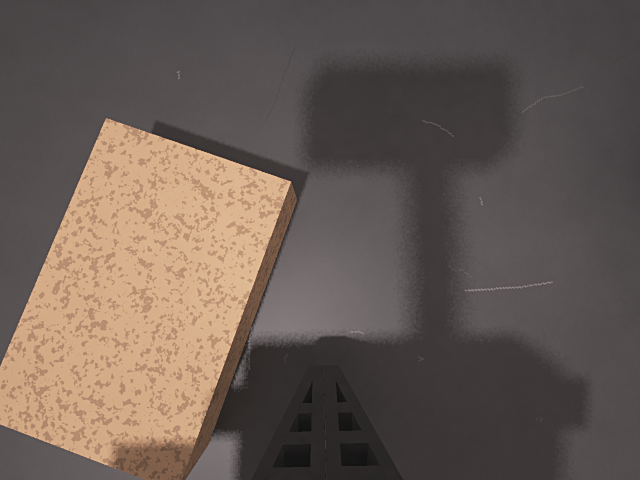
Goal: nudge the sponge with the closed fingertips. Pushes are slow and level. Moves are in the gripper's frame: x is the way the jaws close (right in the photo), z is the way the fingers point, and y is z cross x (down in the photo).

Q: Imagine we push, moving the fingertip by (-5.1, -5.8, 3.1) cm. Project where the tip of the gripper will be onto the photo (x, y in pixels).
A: (166, 185)

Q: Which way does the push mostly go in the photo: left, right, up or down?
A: up

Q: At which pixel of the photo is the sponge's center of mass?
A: (160, 292)

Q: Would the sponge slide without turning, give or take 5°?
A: No

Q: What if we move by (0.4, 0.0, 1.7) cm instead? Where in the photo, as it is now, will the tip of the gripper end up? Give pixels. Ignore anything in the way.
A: (333, 346)

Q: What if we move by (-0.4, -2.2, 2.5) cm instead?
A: (311, 284)

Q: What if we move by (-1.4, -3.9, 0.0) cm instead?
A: (270, 276)

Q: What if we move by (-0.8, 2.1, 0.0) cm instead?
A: (301, 431)
